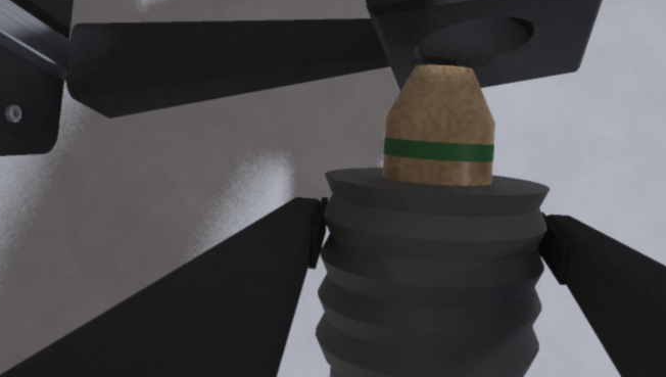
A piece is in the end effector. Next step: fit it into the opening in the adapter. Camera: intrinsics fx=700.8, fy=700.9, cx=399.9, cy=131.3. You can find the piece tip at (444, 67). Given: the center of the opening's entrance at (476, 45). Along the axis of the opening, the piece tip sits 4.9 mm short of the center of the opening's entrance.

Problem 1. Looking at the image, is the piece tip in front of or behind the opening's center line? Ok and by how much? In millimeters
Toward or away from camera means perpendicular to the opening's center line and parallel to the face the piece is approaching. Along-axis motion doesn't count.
3 mm in front
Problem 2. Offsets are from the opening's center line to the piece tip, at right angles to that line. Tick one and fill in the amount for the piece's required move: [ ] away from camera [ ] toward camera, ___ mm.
Away from camera, 3 mm
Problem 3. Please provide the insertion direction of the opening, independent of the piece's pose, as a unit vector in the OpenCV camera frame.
[-0.14, -0.95, 0.28]
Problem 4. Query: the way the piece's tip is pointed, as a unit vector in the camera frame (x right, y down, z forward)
[0.06, -1.00, -0.02]
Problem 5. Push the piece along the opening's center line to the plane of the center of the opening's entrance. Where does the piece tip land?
(440, 47)
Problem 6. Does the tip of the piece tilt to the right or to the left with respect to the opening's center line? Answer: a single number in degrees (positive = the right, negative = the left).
13
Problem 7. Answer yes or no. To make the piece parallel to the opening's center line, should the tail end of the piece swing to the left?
No
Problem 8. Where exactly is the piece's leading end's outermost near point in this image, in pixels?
(440, 65)
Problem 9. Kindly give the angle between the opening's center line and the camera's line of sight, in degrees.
68
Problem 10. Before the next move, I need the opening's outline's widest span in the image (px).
118
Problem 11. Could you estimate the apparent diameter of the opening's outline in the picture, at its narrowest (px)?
44
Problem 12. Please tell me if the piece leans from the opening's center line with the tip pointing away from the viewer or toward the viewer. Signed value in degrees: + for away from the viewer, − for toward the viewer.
-16
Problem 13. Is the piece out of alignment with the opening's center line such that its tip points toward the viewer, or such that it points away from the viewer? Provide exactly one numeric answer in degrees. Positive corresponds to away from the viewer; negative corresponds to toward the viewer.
-16
